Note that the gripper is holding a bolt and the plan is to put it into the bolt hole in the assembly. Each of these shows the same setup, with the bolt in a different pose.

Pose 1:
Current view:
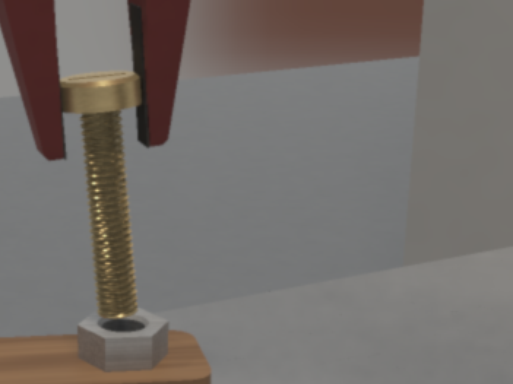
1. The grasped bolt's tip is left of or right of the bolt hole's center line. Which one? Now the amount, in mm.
1.6 mm left
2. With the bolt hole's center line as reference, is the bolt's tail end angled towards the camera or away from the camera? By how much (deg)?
3° away
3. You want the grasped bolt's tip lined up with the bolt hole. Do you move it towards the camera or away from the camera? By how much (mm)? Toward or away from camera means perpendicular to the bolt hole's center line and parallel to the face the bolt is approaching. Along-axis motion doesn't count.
0.4 mm away
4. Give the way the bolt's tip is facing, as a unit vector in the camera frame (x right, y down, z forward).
[0.09, 0.96, 0.28]
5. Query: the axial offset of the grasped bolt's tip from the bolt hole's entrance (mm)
3.2

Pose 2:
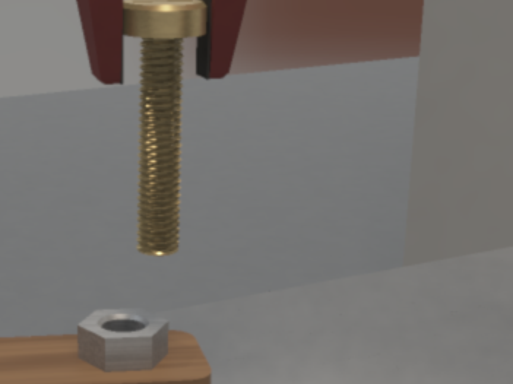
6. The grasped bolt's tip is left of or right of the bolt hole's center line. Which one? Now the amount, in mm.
9.5 mm right
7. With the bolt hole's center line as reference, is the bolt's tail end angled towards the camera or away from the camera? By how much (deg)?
0°
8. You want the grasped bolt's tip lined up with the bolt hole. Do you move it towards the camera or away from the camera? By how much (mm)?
6.0 mm away
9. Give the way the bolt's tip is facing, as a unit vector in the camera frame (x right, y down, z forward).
[0.00, 0.95, 0.32]
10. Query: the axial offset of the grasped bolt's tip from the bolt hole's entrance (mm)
23.7
